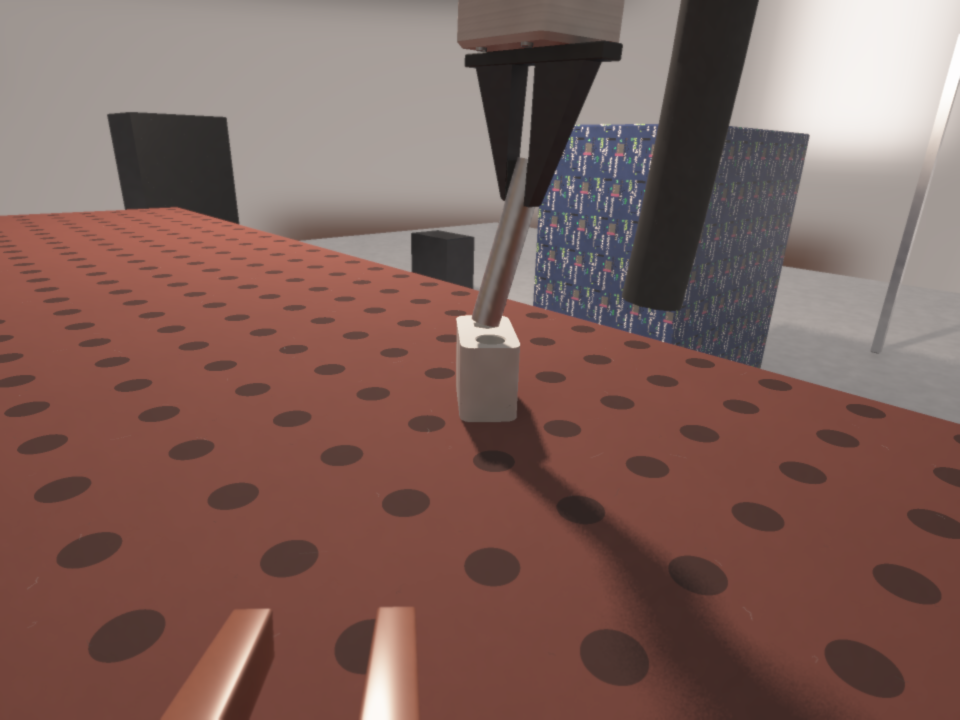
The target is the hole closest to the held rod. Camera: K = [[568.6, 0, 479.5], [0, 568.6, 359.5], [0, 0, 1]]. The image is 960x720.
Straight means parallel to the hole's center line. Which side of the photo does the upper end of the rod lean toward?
The right.
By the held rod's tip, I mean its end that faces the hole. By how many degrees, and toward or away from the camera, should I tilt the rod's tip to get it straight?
5 degrees, away from the camera.
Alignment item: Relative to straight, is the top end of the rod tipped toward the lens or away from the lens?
The top end is tipped 5° away from the lens.
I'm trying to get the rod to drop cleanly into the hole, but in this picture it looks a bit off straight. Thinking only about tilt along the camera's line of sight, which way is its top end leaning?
Away from the camera
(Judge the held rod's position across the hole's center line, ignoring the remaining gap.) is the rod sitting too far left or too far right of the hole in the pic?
too far left
